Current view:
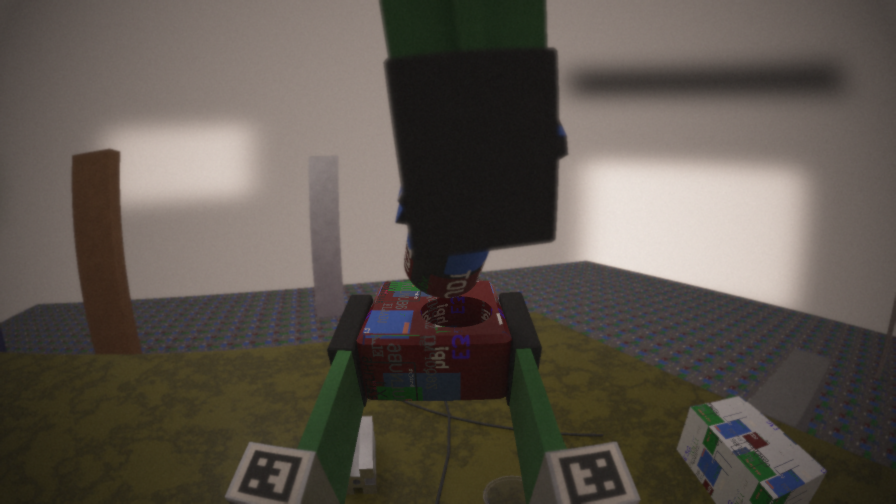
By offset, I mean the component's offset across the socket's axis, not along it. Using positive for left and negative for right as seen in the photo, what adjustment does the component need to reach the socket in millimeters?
-5 mm
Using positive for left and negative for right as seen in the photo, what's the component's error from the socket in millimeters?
+5 mm
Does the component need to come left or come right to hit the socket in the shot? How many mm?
Right, 5 mm
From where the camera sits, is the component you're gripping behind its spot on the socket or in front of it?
In front
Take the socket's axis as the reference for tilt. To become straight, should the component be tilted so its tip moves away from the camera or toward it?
It should be tilted so its tip moves toward the camera.
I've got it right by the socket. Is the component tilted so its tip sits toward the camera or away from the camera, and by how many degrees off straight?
Tip away from the camera, 31.6°
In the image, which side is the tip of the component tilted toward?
Left
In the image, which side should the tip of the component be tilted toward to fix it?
Right
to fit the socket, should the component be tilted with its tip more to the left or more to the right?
right
